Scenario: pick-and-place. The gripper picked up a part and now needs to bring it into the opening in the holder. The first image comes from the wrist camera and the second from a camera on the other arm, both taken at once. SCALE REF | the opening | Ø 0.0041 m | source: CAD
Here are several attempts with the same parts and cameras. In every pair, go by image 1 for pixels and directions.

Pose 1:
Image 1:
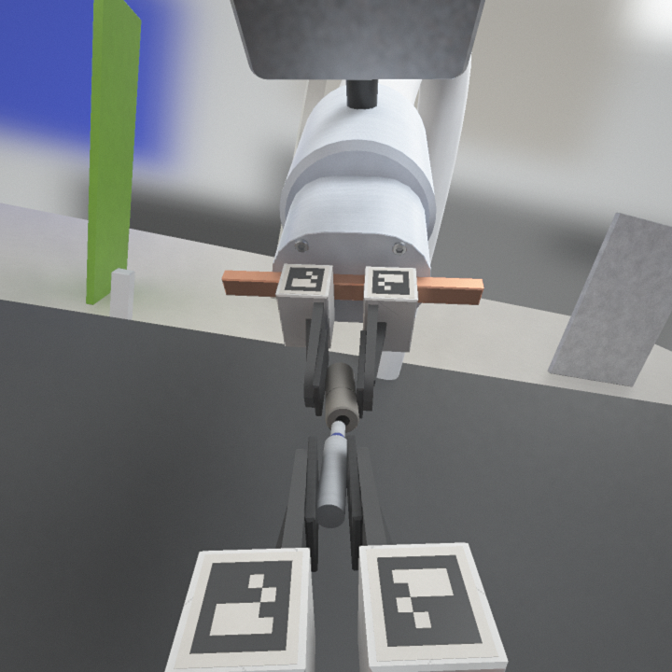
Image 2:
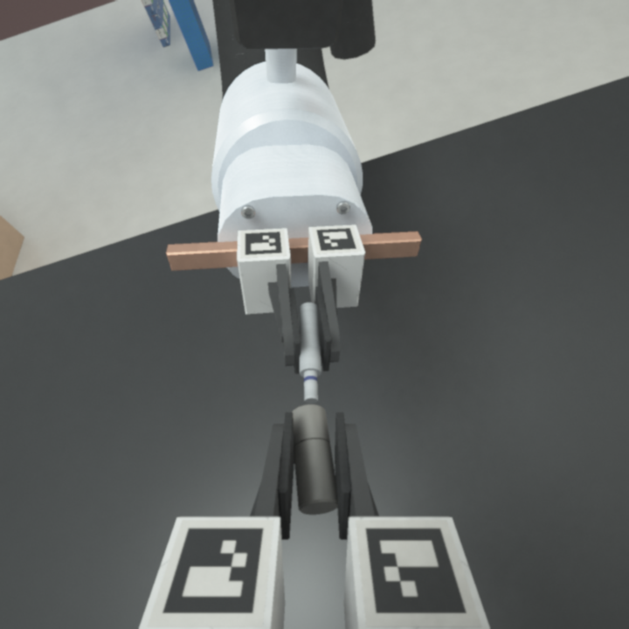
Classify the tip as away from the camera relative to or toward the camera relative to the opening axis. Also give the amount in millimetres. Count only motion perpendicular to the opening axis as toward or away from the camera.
1 mm toward

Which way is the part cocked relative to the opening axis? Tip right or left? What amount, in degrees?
5 degrees right

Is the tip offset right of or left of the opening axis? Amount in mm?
1 mm left

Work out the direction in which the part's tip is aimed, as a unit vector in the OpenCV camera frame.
[0.06, -0.35, 0.93]

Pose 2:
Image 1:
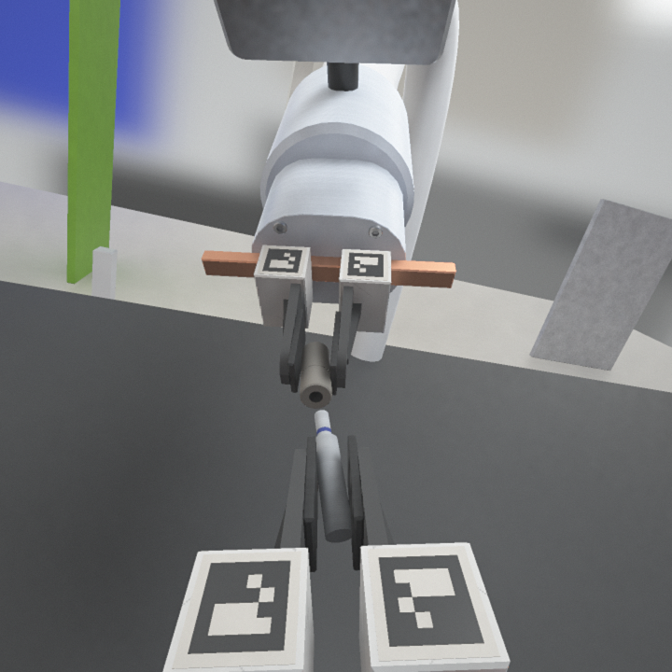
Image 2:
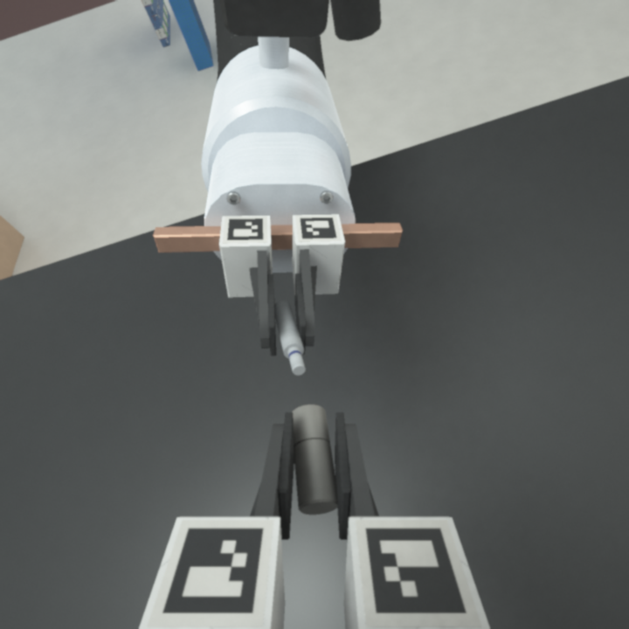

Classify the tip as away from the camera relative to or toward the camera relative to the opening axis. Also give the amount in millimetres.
3 mm toward

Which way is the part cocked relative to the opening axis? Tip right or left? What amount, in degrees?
6 degrees left

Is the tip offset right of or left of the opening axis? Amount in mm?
1 mm right

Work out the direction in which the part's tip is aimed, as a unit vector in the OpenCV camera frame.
[-0.15, -0.64, 0.75]

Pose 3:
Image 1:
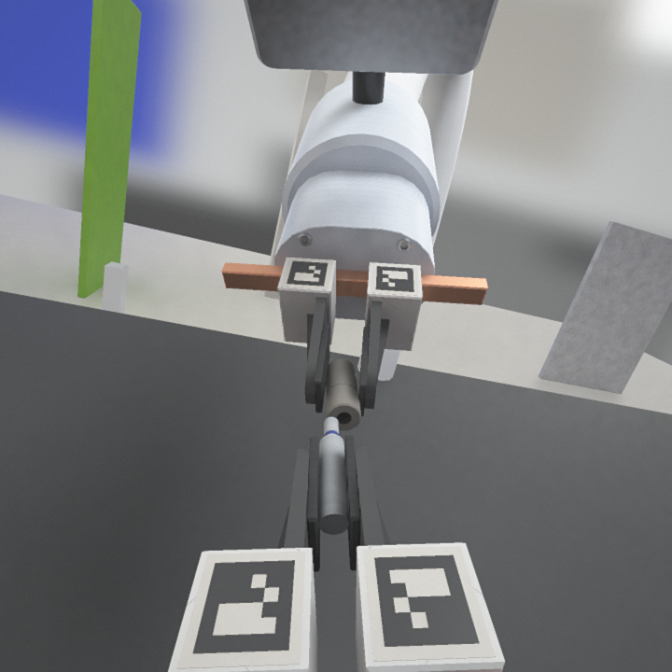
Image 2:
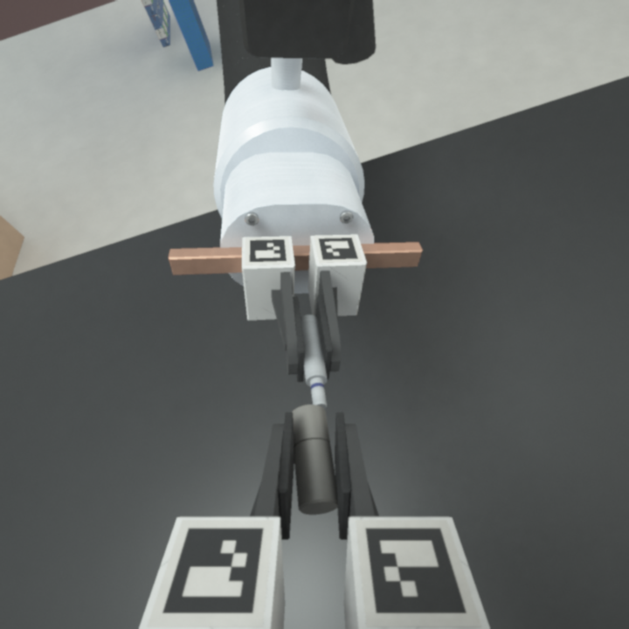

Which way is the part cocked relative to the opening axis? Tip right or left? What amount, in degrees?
0 degrees

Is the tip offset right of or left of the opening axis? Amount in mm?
3 mm left

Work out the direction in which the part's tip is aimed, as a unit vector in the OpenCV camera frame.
[-0.03, -0.46, 0.89]

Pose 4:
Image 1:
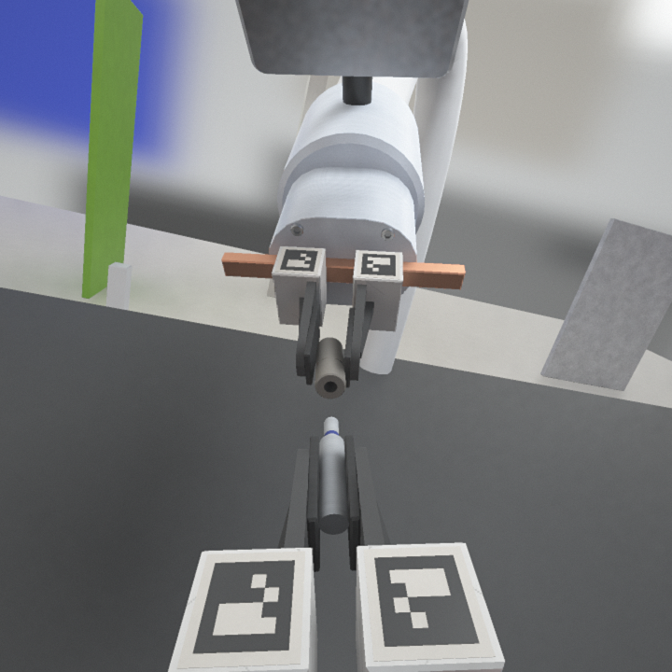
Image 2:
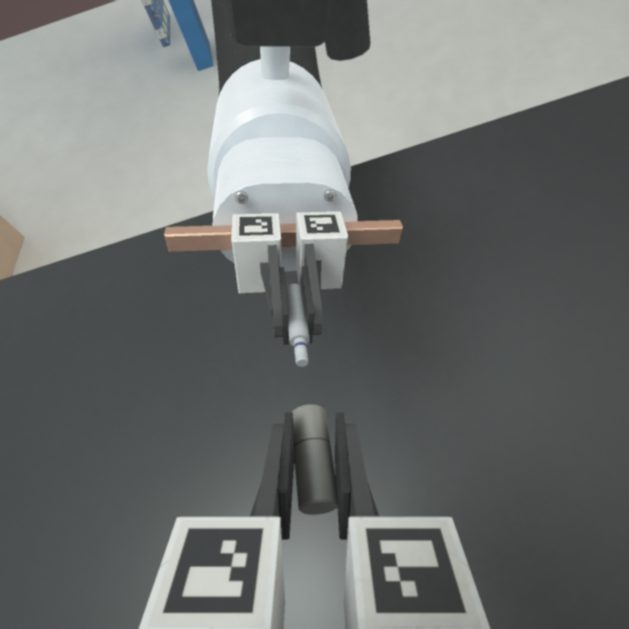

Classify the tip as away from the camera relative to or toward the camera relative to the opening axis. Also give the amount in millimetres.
0 mm

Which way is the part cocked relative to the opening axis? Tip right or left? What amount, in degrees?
0 degrees

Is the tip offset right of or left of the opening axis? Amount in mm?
0 mm

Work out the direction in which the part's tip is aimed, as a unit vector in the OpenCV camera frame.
[-0.03, -0.46, 0.89]
